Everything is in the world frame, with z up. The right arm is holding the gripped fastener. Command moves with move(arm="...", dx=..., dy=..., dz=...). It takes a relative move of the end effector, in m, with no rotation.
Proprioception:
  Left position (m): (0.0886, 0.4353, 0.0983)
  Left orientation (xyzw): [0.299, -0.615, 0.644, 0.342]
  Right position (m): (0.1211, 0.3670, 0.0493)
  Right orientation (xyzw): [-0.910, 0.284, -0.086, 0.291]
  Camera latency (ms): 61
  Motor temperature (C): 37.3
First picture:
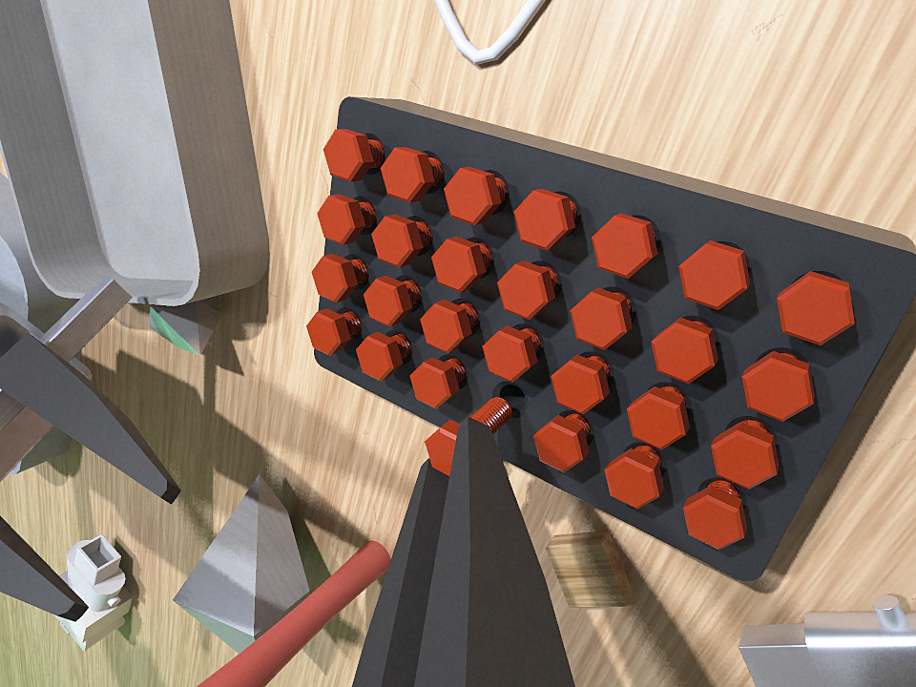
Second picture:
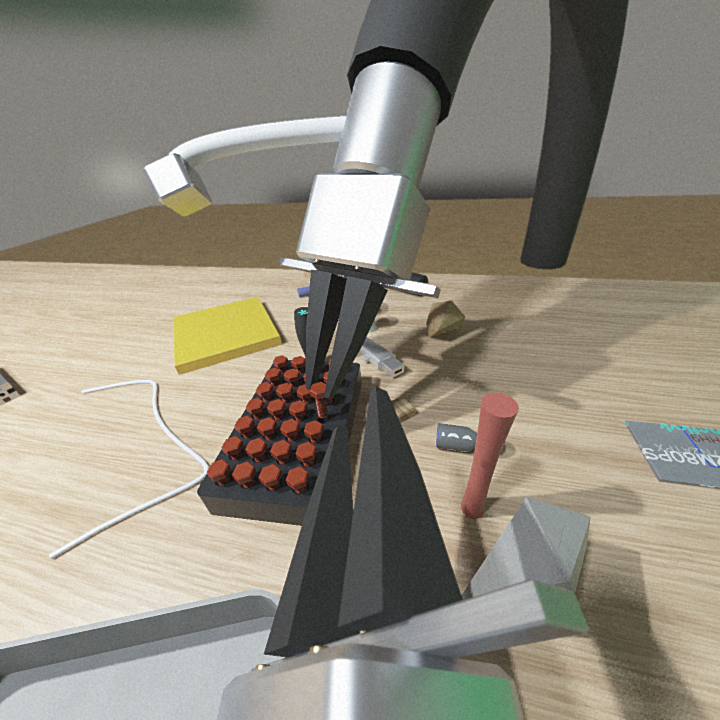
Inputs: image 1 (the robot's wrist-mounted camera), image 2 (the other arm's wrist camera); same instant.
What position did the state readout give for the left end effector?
(0.0886, 0.4353, 0.0983)

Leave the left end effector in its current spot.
move(arm="left", dx=0.0000, dy=0.0000, dz=0.0000)

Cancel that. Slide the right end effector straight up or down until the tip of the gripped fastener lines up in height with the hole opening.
move(arm="right", dx=0.0000, dy=0.0000, dz=-0.0048)
